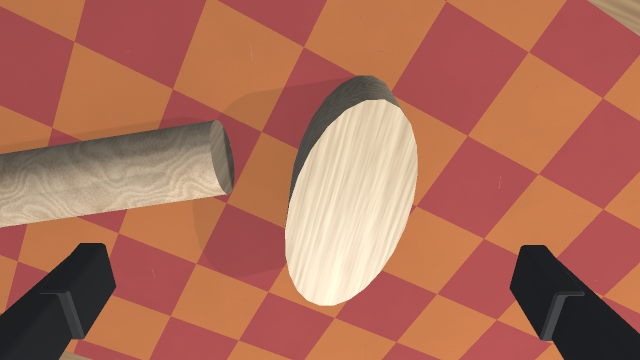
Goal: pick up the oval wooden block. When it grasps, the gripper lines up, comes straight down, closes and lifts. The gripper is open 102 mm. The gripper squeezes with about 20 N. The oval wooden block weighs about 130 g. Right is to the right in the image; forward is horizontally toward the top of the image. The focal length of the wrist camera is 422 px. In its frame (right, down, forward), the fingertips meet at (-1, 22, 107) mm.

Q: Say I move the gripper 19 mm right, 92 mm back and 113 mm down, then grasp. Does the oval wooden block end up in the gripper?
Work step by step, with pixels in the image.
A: Open fingertips: (262, 269) and (434, 270)
Their height above the table: 14 mm
Way in: clear.
The fingers overlap it by 30 mm from their tips.
They meet a corner or a slope.
That's too steep for friction to hold.
Answer: No.

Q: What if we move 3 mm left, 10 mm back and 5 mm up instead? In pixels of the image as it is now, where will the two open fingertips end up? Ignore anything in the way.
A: (99, 307) and (501, 308)

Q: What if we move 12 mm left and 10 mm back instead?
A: (76, 296) and (462, 297)
